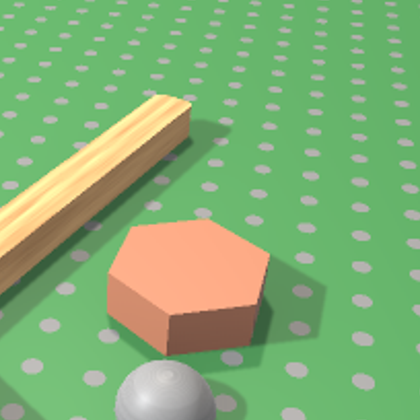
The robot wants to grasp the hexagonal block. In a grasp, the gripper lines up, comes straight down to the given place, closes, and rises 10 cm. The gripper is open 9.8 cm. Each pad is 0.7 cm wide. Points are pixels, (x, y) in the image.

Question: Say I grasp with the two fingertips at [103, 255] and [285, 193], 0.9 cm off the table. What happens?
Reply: A finger catches its edge, and pushes it aside.
